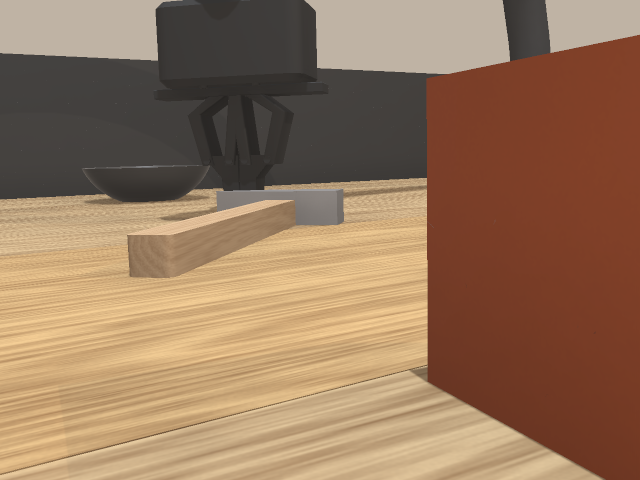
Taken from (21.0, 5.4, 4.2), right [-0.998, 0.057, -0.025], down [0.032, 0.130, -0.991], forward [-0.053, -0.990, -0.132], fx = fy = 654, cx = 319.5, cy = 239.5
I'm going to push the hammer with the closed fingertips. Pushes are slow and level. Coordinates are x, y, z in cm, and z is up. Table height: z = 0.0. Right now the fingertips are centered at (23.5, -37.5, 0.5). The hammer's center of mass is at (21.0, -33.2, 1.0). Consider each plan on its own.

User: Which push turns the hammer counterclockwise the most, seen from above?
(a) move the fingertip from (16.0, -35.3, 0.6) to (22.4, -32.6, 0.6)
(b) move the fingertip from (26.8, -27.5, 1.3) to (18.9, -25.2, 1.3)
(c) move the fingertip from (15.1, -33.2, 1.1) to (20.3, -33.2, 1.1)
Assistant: (b)
